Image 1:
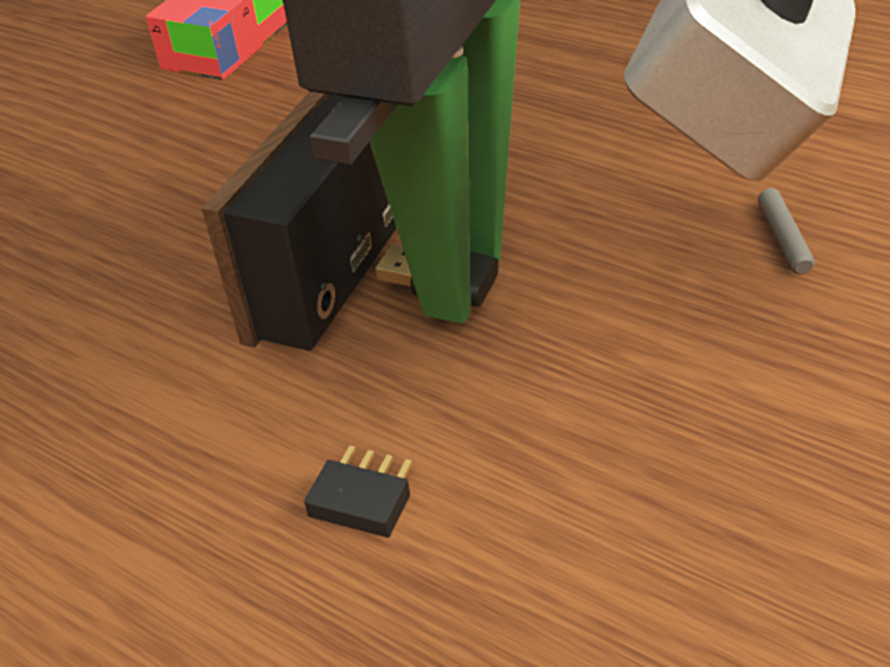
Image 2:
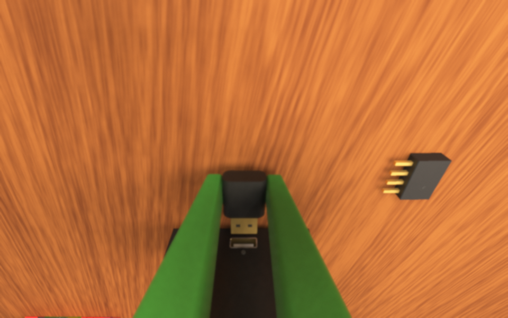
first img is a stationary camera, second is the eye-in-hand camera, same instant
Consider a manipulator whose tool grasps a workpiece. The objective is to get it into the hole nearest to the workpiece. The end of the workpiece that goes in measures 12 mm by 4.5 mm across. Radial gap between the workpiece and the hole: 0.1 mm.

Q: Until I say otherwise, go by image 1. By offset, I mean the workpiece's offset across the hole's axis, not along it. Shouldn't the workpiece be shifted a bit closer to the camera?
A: Yes
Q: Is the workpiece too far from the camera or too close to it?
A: Too far from the camera, by 0.9 mm.
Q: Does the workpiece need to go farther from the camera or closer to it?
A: Closer to the camera, by 0.9 mm.
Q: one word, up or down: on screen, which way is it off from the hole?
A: down
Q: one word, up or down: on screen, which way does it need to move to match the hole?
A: up
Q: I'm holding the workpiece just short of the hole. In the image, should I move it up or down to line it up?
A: up
